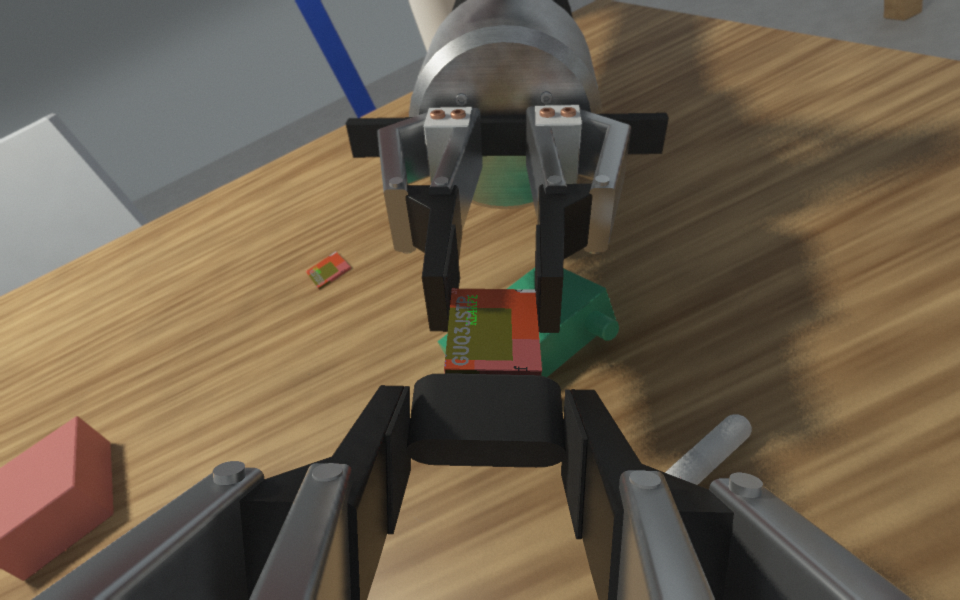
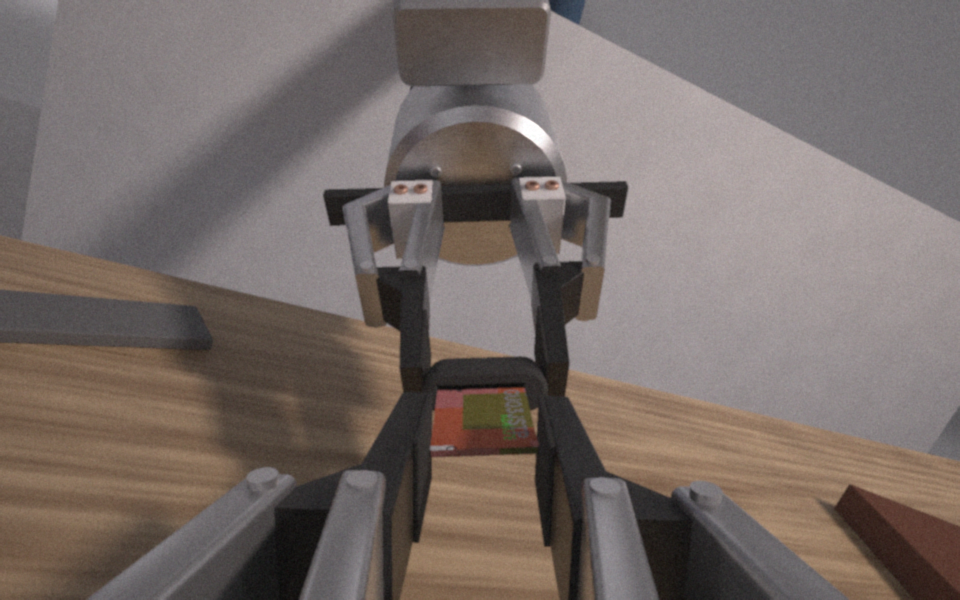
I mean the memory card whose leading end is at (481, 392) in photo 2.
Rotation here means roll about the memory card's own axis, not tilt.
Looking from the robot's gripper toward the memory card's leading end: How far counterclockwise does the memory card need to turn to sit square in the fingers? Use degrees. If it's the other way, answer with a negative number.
-2.7
